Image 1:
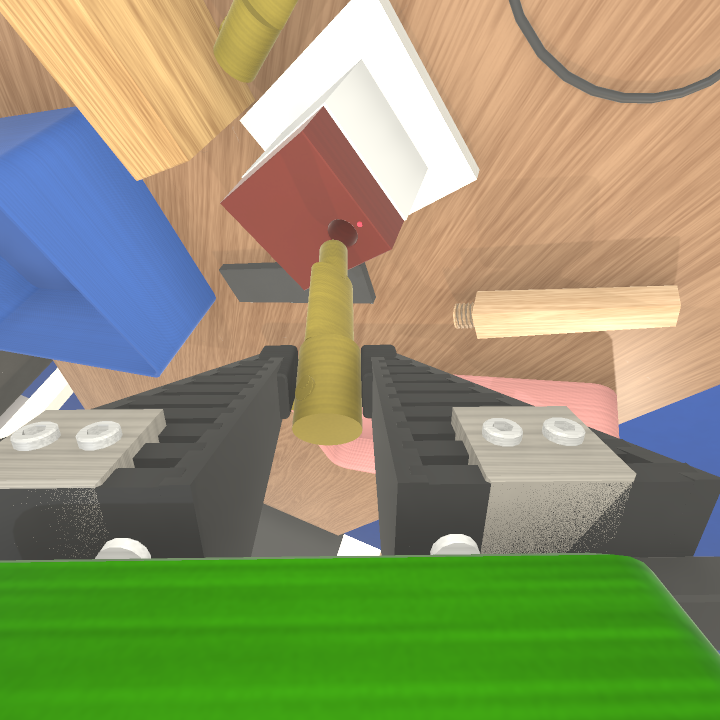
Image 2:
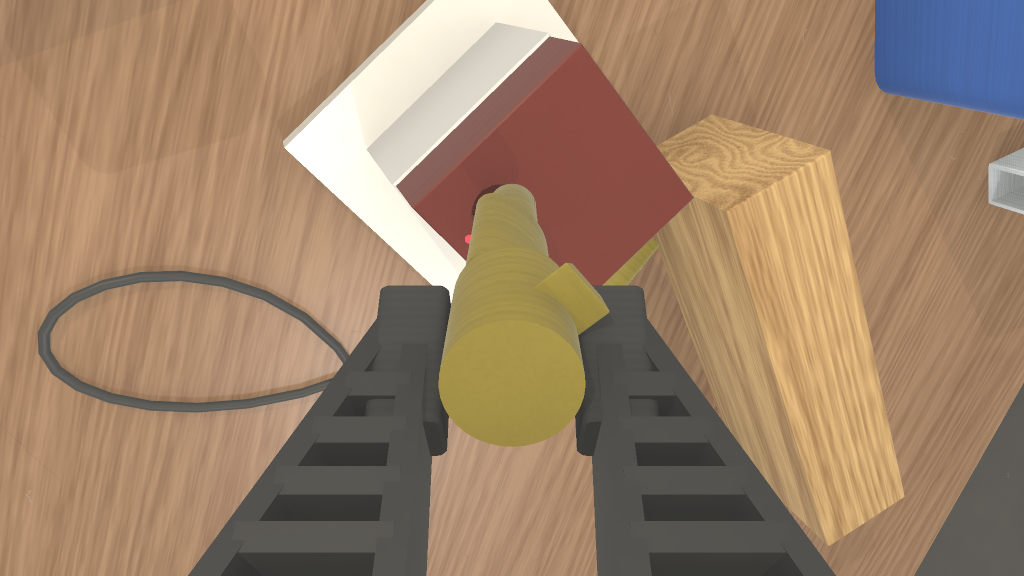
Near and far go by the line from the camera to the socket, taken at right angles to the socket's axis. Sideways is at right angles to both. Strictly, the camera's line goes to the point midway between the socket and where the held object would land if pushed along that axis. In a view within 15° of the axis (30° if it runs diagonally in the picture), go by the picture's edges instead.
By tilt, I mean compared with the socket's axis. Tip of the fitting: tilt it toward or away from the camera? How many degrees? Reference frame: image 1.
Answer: Toward, 8.9°

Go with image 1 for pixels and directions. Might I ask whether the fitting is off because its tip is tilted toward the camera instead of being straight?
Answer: No

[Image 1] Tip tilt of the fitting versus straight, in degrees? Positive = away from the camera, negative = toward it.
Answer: +8.9°

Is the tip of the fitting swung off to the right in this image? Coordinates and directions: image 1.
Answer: No.

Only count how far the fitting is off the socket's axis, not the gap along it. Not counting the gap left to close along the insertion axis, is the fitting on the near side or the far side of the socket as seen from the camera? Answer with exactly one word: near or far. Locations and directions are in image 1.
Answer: far

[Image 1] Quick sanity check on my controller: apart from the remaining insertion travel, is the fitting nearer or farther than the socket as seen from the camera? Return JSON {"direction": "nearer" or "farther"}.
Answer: {"direction": "farther"}
